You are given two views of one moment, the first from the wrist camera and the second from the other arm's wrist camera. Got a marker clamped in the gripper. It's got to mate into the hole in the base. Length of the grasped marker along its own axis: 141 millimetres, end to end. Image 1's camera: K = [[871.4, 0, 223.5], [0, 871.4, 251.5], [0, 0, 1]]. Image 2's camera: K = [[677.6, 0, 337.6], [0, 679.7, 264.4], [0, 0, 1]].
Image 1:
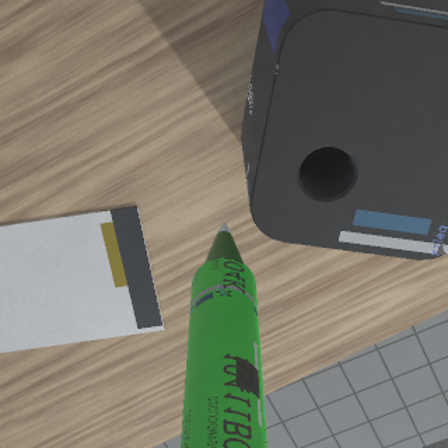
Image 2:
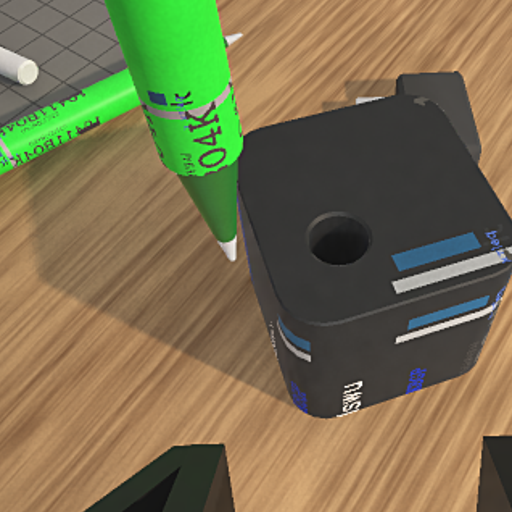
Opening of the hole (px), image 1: [327, 174]
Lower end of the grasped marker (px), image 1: [224, 224]
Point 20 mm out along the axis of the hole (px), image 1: [337, 203]
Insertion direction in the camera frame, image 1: [-0.03, -0.47, 0.88]
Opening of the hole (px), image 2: [338, 238]
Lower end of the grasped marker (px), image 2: [232, 258]
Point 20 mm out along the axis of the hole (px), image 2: [339, 186]
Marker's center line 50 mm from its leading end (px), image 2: [181, 73]
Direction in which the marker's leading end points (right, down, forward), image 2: [0.03, 0.57, 0.82]
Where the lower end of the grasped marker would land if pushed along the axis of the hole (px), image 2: [242, 303]
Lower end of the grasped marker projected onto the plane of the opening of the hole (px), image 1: [222, 195]
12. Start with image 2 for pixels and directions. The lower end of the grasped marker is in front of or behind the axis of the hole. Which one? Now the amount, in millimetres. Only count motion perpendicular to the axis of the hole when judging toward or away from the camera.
In front, 17 mm
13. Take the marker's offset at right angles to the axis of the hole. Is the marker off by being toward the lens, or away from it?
Toward the lens, 17 mm.
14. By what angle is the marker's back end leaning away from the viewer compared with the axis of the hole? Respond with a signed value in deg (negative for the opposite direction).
1
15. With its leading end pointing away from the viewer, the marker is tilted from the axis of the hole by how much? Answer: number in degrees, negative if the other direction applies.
-1
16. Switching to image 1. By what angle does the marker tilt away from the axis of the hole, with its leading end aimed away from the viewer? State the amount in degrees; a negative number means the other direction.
2
